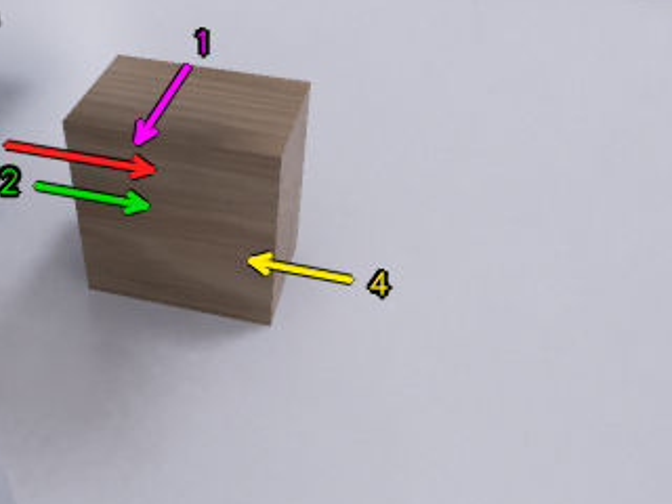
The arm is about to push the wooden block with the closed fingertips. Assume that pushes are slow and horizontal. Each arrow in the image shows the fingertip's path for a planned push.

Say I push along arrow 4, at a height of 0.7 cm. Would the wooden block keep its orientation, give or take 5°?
Yes.
